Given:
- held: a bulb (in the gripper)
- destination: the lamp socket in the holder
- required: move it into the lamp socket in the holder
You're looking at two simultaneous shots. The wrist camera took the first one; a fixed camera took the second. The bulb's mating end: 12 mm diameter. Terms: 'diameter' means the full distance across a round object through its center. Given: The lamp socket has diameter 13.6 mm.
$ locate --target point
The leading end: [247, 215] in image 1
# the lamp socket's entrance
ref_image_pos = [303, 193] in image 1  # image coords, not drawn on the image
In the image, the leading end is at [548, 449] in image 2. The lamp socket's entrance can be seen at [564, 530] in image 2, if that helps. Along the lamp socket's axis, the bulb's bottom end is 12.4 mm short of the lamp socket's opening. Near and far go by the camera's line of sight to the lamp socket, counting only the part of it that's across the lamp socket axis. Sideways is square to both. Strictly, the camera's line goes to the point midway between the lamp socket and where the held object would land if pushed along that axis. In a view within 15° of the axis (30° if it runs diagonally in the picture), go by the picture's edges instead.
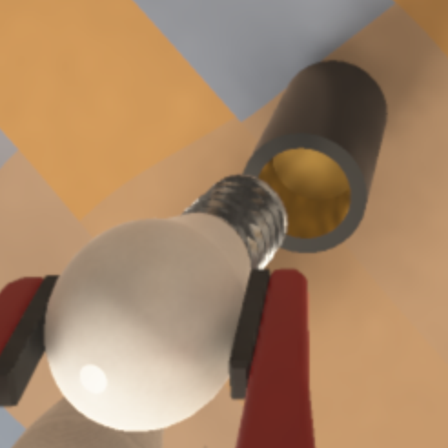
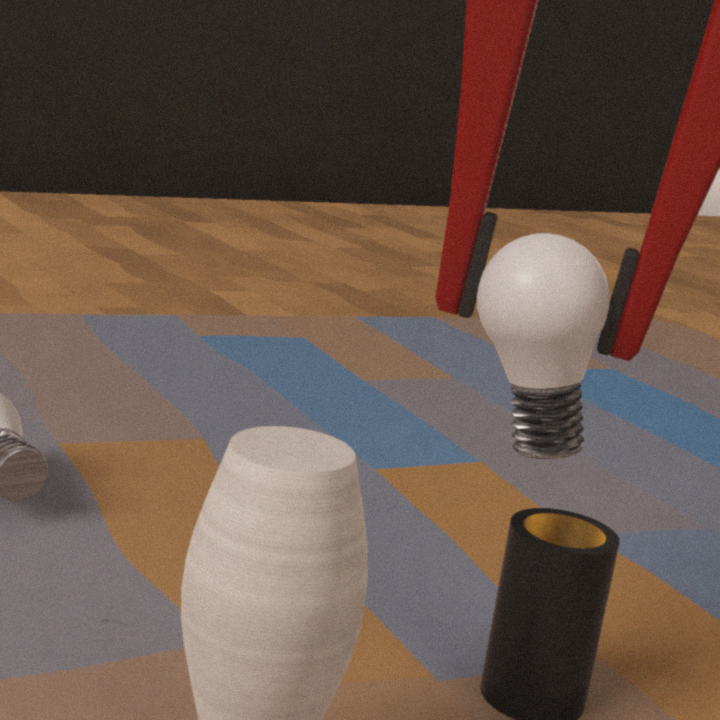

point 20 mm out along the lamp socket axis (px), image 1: [275, 267]
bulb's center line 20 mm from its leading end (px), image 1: [171, 295]
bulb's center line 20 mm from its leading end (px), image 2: [544, 331]
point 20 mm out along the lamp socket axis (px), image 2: [587, 416]
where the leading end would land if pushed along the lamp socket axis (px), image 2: [535, 517]
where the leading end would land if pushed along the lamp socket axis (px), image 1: [266, 174]
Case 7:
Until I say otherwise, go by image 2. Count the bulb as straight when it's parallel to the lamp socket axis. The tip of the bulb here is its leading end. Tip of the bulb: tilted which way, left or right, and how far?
12° to the right
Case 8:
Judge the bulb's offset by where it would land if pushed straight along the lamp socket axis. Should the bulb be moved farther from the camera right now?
No
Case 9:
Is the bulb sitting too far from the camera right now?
Yes
